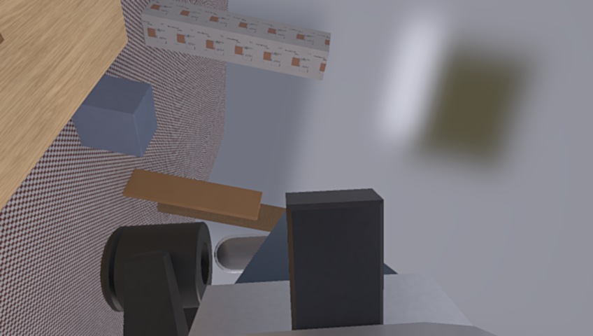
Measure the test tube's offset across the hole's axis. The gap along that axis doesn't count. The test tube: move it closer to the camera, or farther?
Closer
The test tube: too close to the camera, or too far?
Too far
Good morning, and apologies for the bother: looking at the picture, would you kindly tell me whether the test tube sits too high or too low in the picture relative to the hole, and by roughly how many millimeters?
Too high, by 3 mm
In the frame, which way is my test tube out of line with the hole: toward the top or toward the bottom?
top
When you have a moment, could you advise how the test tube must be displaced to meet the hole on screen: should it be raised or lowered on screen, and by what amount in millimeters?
Lowered, 3 mm
